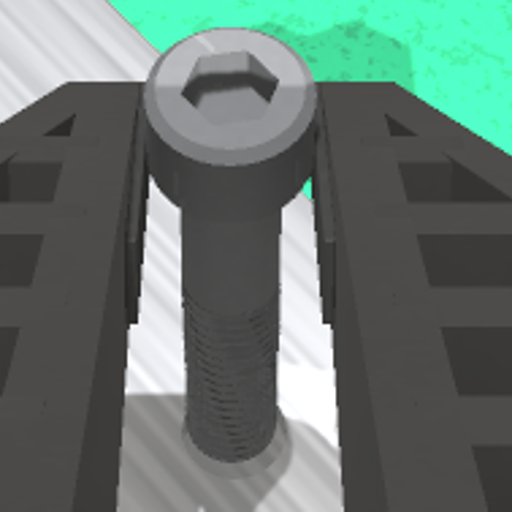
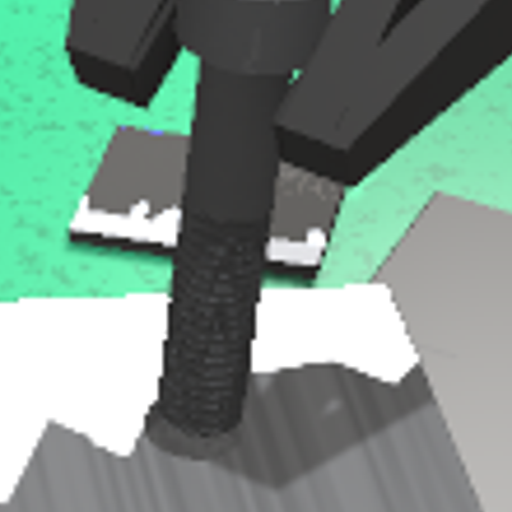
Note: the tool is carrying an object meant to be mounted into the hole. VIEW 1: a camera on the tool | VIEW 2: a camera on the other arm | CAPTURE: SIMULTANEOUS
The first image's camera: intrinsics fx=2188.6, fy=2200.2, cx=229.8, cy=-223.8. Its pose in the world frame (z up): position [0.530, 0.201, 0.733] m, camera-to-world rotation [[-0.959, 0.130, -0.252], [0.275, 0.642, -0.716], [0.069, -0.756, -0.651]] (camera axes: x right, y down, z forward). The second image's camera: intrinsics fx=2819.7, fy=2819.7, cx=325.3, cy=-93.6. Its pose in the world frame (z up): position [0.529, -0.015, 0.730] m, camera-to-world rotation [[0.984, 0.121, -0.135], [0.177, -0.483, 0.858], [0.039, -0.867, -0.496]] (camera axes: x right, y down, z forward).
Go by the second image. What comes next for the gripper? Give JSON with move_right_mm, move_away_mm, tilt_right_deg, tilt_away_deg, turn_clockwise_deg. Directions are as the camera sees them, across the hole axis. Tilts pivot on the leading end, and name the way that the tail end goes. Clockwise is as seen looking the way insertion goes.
{"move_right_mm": -0.2, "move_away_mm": -0.1, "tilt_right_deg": 0, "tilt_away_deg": 0, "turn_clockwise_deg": 0}

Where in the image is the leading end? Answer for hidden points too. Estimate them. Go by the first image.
[231, 422]

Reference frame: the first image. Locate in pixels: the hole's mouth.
[234, 430]

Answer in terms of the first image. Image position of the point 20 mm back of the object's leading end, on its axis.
[230, 246]

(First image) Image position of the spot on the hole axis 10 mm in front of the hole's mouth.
[234, 347]

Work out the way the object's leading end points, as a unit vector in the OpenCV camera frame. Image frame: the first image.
[0.00, 0.72, 0.70]

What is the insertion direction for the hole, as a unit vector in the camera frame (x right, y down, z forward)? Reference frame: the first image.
[0.00, 0.72, 0.70]

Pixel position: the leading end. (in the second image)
[199, 409]

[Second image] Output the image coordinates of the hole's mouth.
[193, 426]

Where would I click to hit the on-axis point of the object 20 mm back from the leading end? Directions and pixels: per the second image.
[233, 157]

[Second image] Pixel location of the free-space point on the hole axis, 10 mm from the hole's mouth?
[209, 304]

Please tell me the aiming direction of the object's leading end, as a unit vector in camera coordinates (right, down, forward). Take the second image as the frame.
[-0.13, 0.87, 0.47]

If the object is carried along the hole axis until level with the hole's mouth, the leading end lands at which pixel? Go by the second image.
[197, 425]

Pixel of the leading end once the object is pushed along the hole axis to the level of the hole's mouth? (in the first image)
[231, 433]
